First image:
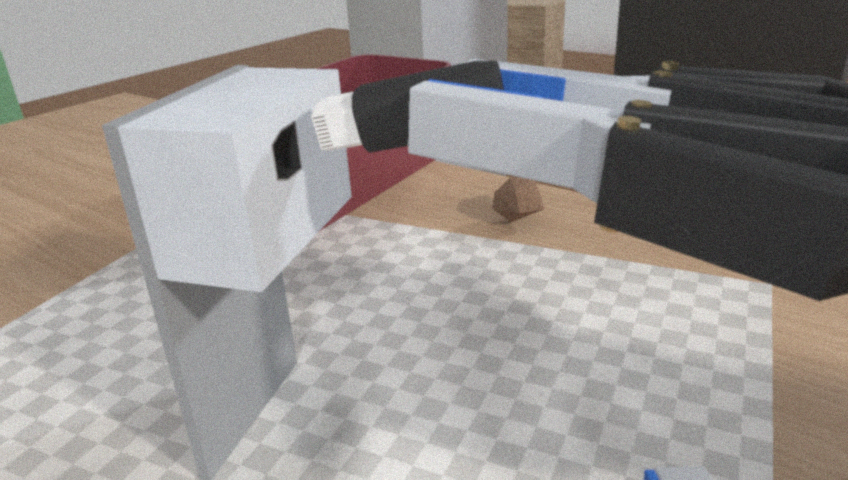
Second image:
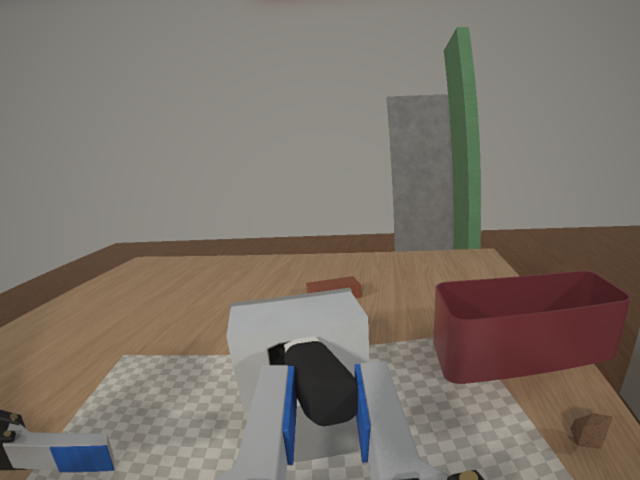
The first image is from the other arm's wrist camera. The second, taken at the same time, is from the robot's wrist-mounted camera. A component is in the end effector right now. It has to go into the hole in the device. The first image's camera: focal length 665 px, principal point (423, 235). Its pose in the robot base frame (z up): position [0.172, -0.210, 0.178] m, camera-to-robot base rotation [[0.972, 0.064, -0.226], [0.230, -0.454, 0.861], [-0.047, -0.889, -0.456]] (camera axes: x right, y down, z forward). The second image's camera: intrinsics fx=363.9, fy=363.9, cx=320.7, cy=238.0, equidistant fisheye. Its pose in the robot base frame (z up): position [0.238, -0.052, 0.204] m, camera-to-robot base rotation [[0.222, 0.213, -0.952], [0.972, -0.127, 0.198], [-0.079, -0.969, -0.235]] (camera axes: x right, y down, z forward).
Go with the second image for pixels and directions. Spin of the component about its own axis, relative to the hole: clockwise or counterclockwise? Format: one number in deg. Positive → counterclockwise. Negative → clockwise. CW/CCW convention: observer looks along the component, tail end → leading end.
-2
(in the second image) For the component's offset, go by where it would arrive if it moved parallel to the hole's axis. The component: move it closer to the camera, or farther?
Farther
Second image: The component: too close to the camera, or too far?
Too close
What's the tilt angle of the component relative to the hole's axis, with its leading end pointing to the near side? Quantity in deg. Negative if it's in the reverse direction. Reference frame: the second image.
-11
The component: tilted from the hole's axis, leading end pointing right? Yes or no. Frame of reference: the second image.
no
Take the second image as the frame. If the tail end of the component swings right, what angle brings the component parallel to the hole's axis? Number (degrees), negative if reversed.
-7
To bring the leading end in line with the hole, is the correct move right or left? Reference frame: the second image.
left
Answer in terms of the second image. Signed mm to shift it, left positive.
7.8 mm
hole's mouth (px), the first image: (286, 153)
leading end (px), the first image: (323, 126)
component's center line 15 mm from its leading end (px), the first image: (372, 117)
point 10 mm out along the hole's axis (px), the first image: (318, 155)
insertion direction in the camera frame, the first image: [-0.96, -0.09, 0.27]
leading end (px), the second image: (300, 352)
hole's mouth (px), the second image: (284, 356)
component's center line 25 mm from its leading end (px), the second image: (314, 372)
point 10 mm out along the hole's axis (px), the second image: (285, 367)
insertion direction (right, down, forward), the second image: [-0.17, -0.22, 0.96]
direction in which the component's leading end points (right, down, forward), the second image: [-0.25, -0.01, 0.97]
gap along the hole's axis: 9.0 mm
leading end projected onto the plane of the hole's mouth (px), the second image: (298, 343)
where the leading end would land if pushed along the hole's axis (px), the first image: (295, 125)
